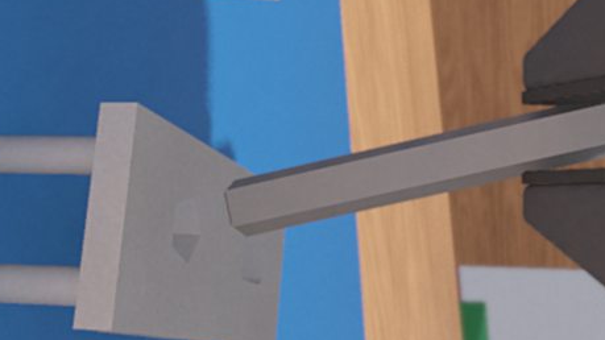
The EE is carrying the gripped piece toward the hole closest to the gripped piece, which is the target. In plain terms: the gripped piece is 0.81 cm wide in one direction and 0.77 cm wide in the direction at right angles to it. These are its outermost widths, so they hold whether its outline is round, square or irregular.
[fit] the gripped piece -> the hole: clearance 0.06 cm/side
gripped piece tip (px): (234, 209)
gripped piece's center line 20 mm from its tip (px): (373, 177)
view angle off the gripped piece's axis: 71°
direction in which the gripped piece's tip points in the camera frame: [-0.97, 0.21, 0.13]

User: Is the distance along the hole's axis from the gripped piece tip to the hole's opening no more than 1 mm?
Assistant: no
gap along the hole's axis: 7.2 mm
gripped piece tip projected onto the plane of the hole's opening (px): (186, 208)
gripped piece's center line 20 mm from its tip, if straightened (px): (375, 212)

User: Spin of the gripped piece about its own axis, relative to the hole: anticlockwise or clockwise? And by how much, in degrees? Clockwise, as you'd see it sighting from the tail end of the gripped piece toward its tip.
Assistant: 11° anticlockwise

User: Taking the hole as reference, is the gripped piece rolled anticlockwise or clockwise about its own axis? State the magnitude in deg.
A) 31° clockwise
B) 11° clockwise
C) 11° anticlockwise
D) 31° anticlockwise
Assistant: C

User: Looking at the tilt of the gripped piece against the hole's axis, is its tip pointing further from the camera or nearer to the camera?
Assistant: nearer

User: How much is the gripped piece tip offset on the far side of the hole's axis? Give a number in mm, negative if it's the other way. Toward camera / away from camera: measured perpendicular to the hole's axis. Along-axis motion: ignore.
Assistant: -0.4

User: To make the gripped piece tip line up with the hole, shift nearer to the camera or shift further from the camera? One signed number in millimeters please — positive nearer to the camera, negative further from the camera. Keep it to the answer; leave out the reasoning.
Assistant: -0.4

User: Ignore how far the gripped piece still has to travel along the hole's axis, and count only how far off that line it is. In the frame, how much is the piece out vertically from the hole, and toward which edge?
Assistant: 2.9 mm, toward the top edge

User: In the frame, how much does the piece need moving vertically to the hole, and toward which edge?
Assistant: 2.9 mm, toward the bottom edge

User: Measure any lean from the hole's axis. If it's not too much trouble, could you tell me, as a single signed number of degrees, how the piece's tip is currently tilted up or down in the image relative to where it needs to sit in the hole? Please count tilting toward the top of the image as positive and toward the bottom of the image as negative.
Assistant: -14°

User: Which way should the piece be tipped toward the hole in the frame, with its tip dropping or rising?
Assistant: rising
